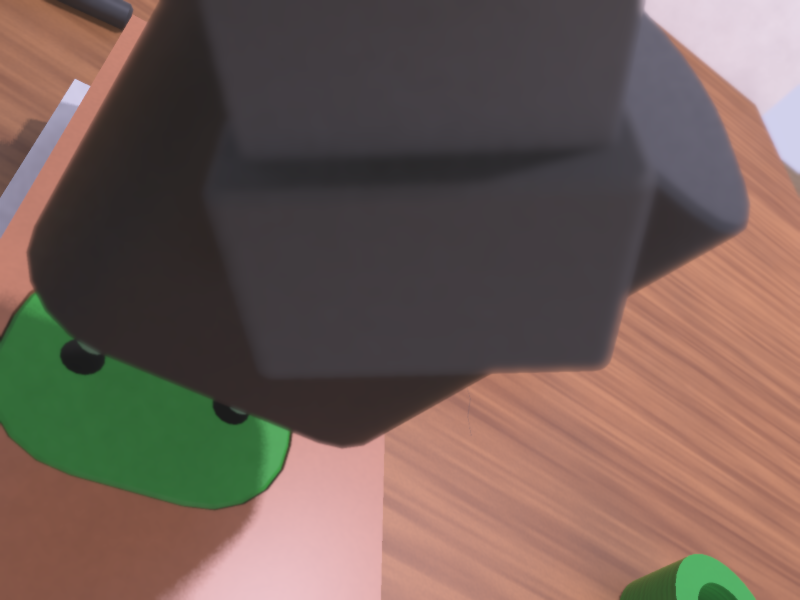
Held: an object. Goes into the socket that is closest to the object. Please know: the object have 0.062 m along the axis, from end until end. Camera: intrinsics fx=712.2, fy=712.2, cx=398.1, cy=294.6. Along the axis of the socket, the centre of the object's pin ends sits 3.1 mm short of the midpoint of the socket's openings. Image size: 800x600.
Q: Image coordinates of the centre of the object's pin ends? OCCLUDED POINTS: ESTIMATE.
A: (170, 370)

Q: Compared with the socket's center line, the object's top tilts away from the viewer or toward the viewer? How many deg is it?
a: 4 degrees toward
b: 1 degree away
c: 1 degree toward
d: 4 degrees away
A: a

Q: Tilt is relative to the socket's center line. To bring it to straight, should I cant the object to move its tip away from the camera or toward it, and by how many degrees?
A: Tip toward the camera, 4°

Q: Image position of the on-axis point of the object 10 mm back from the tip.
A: (207, 335)

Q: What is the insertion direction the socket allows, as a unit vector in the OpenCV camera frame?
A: [-0.54, 0.58, 0.61]

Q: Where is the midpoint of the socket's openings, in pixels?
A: (160, 382)

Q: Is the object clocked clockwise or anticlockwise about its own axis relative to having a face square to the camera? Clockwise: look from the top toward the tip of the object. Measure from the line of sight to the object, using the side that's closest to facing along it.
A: anticlockwise

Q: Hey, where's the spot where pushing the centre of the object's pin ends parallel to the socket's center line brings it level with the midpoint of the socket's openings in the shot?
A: (161, 383)

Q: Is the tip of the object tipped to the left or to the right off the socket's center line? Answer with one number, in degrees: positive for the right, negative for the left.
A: -7

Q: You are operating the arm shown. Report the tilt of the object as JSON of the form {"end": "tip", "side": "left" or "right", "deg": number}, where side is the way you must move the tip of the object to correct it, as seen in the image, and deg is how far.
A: {"end": "tip", "side": "right", "deg": 7}
